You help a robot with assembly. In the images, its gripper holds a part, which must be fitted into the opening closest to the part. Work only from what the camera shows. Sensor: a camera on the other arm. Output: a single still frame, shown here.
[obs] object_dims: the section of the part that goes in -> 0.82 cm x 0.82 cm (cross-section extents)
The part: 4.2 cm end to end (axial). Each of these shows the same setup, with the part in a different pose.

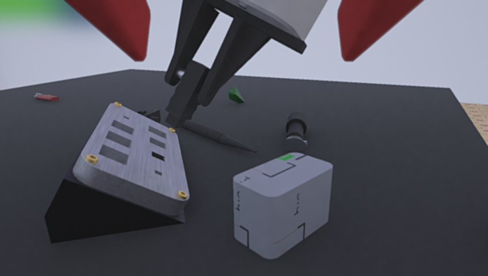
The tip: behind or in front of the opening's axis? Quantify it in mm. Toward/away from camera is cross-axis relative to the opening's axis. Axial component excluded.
4 mm behind

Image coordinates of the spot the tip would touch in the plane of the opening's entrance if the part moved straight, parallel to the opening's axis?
x=157, y=153

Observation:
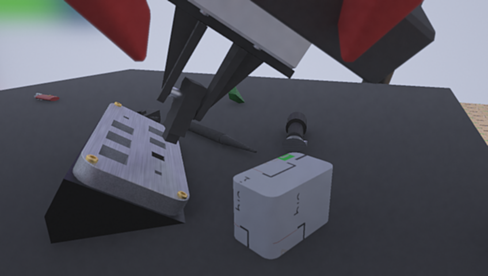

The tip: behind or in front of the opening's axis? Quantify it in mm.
8 mm behind

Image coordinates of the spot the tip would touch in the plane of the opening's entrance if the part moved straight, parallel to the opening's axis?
x=161, y=153

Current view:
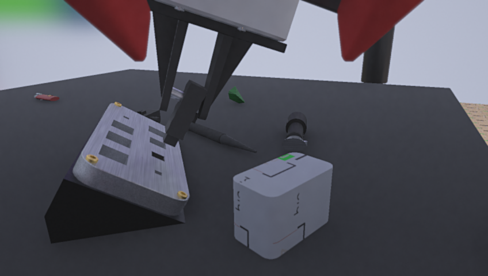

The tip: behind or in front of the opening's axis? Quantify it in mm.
4 mm behind

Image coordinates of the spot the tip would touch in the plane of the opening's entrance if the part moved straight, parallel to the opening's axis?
x=161, y=155
